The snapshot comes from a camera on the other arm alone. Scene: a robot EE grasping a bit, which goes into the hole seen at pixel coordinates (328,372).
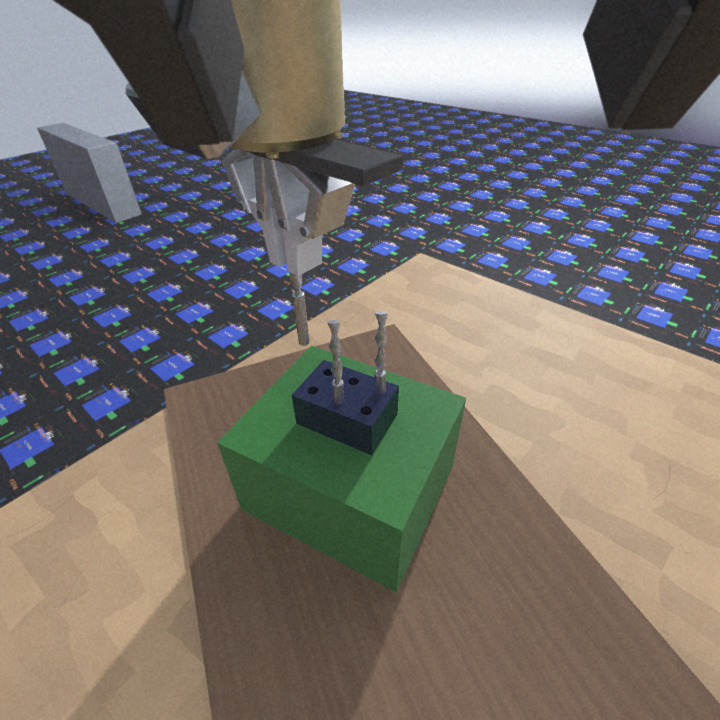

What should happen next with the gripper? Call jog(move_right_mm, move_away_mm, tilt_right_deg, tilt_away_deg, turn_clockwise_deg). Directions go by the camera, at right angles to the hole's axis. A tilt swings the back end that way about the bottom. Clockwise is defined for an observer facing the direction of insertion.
jog(13.3, 3.6, 0, 0, 0)
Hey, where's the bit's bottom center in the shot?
(304, 343)
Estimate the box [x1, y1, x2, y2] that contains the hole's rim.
[323, 368, 333, 376]
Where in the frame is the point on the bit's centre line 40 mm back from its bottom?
(297, 286)
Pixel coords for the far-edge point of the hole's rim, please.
(327, 368)
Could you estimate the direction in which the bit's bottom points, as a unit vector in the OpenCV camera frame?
[0.02, 0.76, 0.65]
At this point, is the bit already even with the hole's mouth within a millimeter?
No
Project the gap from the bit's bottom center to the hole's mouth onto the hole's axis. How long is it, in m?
0.0294 m
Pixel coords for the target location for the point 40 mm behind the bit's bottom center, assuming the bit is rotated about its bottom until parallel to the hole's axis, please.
(297, 286)
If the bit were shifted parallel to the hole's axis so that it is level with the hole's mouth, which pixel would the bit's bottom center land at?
(308, 378)
